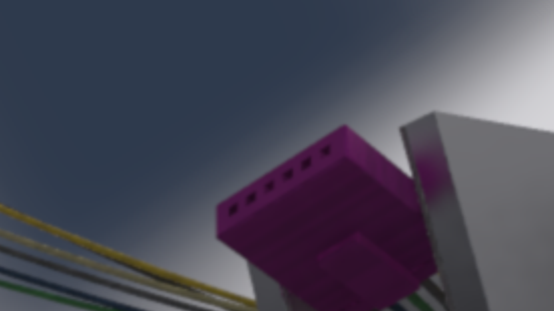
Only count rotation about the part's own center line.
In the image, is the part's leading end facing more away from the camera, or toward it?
Toward
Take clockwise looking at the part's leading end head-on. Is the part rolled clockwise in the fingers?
No
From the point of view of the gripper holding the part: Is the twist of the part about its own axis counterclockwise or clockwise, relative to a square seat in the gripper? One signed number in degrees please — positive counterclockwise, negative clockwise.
-9
